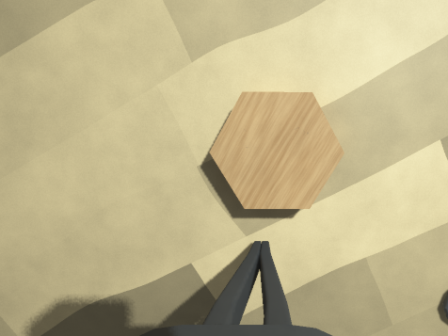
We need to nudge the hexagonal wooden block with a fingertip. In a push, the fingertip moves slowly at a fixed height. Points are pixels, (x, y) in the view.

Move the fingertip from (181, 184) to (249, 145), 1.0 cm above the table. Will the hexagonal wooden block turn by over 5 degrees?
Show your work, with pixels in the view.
In the view, it goes mostly right.
The center of mass is at (277, 151).
The push's line passes above the center of mass.
Pushing right, above the center of mass, turns it clockwise.
Answer: Yes.
